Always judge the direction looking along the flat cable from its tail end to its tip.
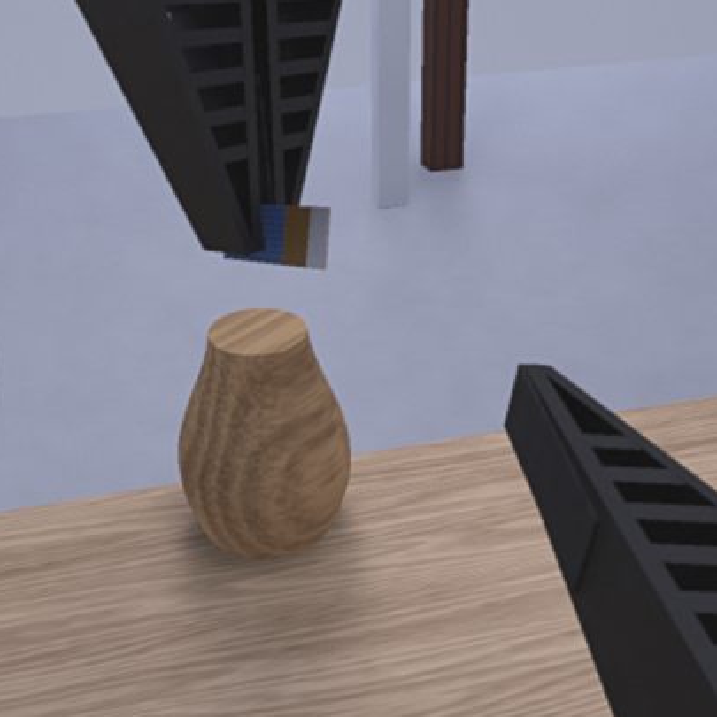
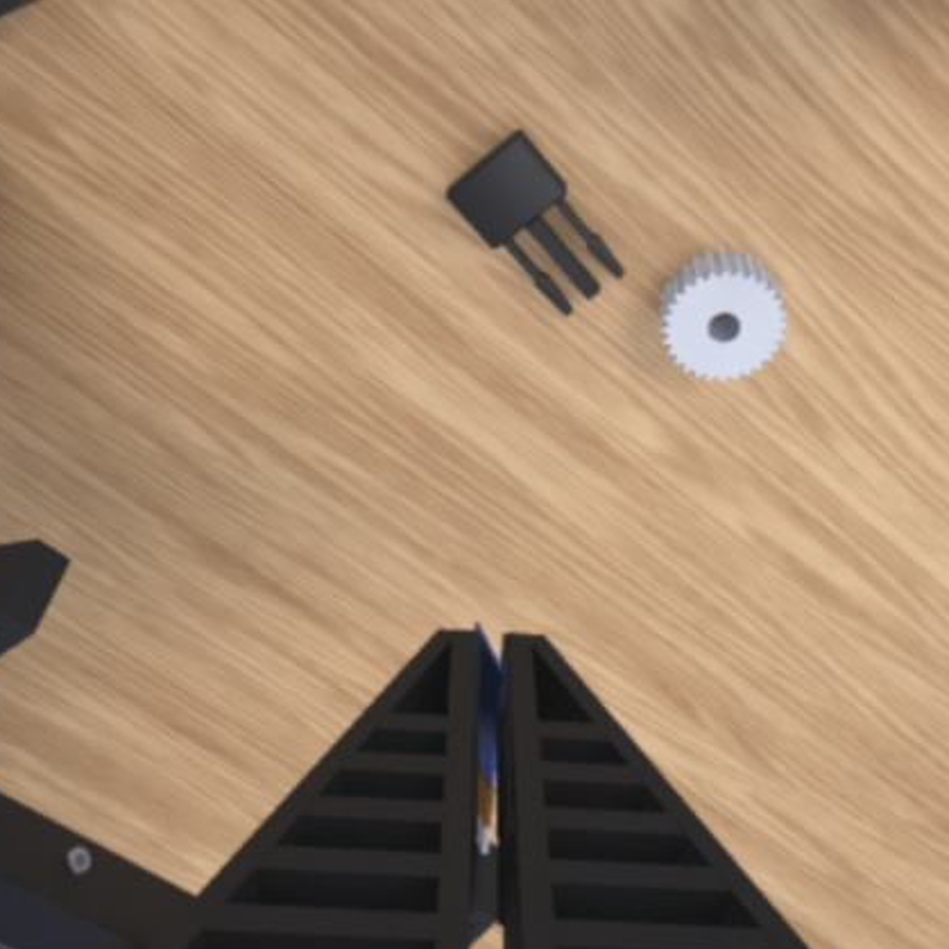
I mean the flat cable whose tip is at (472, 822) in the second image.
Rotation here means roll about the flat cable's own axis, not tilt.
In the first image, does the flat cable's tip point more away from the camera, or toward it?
toward
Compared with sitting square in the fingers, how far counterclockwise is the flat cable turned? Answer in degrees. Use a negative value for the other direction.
+16.9
